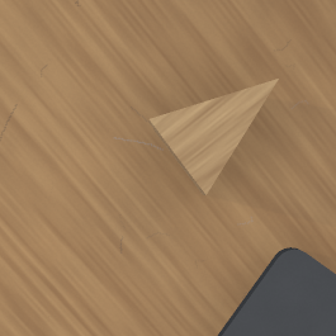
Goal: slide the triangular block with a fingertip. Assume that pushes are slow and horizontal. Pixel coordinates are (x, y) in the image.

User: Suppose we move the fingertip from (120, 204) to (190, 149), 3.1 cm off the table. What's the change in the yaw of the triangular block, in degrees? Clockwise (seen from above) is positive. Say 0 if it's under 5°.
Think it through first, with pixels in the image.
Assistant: In the image, it goes mostly right.
The center of mass is at (208, 136).
The push's line passes through the center of mass.
Pushing right, through the center of mass, slides it with almost no turn.
Answer: 0
